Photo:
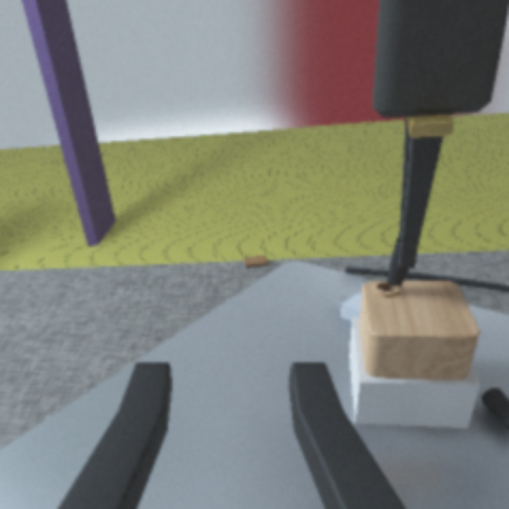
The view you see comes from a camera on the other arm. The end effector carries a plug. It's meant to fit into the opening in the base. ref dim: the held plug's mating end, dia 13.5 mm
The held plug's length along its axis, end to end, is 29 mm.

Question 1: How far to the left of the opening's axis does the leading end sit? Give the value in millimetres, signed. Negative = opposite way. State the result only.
-4.0
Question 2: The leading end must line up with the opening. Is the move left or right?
left
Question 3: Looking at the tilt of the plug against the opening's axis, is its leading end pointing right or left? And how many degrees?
Unclear from this view: somewhere between 22 degrees left and 6 degrees right. A closer look or another angle would help.
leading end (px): (394, 282)
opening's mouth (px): (387, 286)
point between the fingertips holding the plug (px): (405, 257)
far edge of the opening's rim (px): (388, 281)
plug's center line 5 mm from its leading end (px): (396, 275)
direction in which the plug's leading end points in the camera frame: [-0.07, 0.78, 0.62]
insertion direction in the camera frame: [0.08, 0.80, 0.59]
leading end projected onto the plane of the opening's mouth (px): (394, 286)
